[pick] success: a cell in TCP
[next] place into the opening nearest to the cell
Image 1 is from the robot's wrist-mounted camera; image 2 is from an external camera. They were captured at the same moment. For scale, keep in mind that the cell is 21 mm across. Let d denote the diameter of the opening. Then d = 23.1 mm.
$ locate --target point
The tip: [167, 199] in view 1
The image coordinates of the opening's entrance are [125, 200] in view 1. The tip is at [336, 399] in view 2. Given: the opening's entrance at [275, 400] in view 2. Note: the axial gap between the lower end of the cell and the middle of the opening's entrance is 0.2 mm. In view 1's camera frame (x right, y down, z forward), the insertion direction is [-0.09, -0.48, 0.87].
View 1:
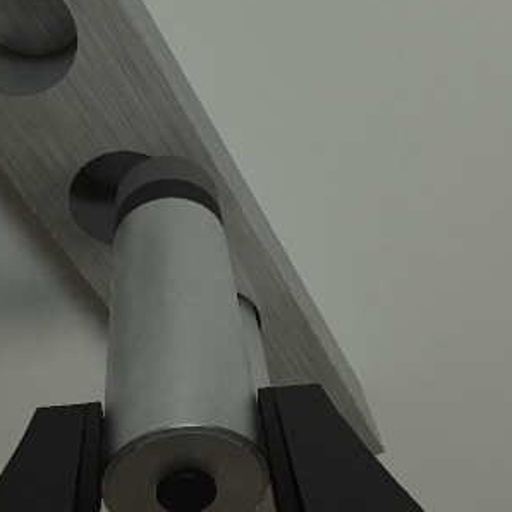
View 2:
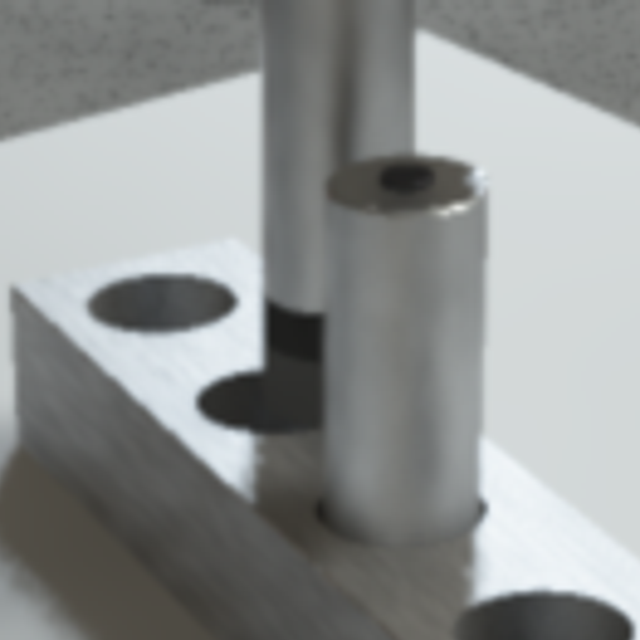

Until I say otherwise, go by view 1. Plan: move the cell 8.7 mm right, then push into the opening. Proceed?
Not yet. That move goes the wrong way. Move the cell 8.7 mm left. Then push it straight in.
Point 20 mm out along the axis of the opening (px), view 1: [123, 255]
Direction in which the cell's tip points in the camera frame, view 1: [-0.09, -0.48, 0.87]
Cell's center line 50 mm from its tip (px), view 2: [337, 55]
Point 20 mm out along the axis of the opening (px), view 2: [274, 267]
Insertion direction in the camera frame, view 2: [0.06, 0.81, 0.58]
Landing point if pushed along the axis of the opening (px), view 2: [336, 400]
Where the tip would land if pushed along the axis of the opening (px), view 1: [167, 199]
